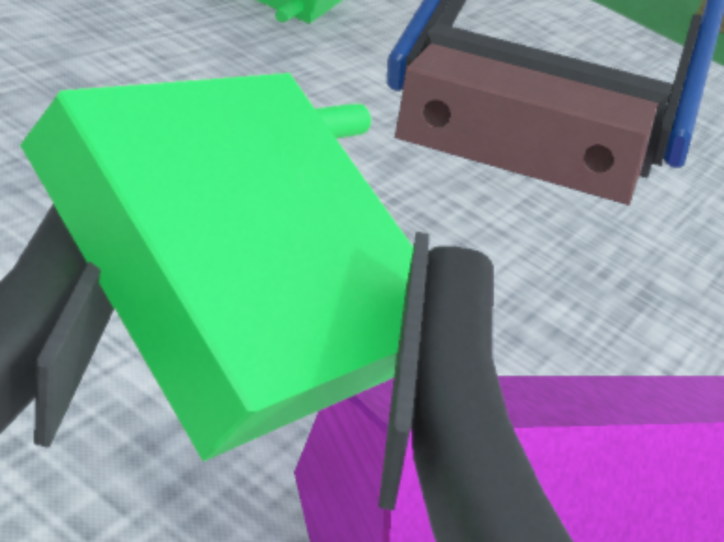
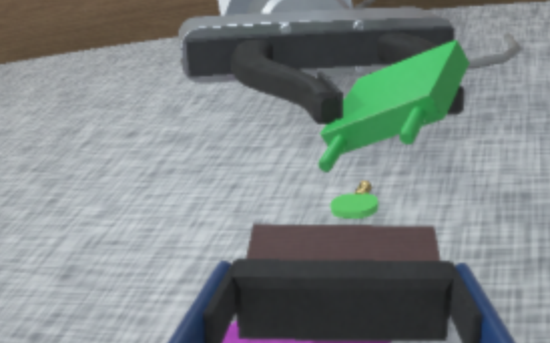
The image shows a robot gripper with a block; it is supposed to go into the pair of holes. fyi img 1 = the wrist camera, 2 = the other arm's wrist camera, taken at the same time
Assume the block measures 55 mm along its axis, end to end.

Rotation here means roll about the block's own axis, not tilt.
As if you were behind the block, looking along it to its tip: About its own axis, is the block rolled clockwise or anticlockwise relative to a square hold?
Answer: clockwise
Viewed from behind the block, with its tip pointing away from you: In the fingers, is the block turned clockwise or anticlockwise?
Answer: clockwise
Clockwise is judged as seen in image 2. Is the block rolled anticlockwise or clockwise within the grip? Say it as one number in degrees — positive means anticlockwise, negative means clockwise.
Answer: 36
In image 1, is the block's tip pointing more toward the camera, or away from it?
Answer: away
